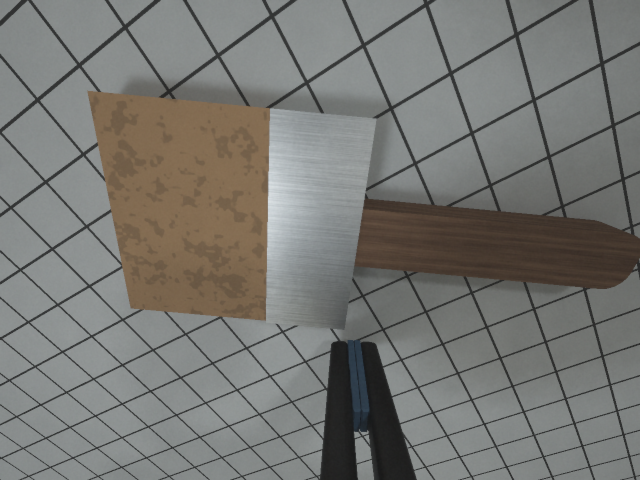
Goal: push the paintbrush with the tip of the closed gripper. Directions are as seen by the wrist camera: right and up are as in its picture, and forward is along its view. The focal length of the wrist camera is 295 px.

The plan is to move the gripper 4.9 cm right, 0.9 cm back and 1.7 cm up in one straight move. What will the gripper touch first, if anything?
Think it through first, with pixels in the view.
Path of the gripper's tip: (353, 349) to (501, 308)
Height above the table: 0.6 cm to 0.6 cm
Nothing is in the way.
Answer: Nothing
